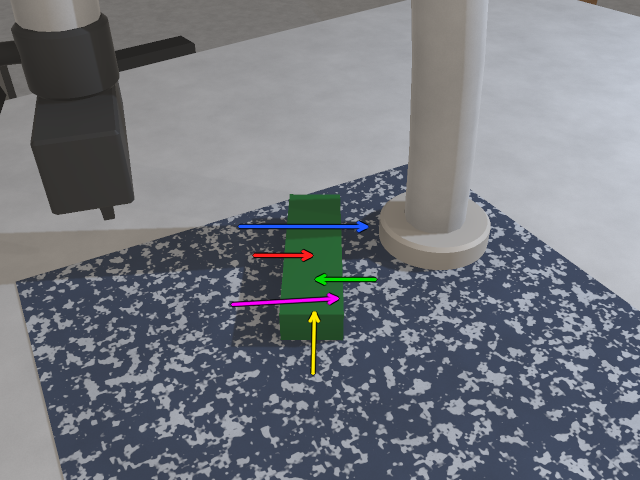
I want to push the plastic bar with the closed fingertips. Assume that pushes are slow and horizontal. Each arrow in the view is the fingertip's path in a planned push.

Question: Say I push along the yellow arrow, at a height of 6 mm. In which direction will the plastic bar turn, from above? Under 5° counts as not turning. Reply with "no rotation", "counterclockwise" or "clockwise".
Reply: no rotation
